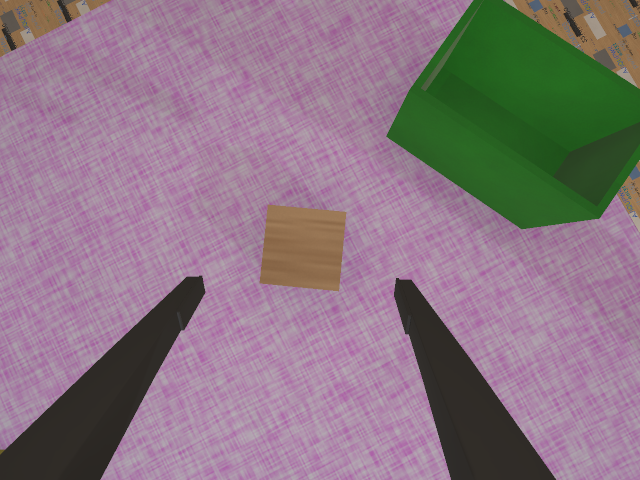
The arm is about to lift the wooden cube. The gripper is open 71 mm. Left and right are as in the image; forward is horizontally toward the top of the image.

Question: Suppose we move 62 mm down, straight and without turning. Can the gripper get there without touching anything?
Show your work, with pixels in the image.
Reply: Path of the gripper's tip: (298, 285) to (308, 275)
Height above the table: 90 mm to 28 mm
Nothing is in the way.
Answer: Yes

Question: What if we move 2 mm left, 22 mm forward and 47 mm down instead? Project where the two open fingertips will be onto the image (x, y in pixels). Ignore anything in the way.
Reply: (233, 234) and (370, 235)

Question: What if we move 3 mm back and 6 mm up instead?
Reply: (196, 294) and (397, 297)

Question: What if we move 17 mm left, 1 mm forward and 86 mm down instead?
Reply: (228, 270) and (338, 271)
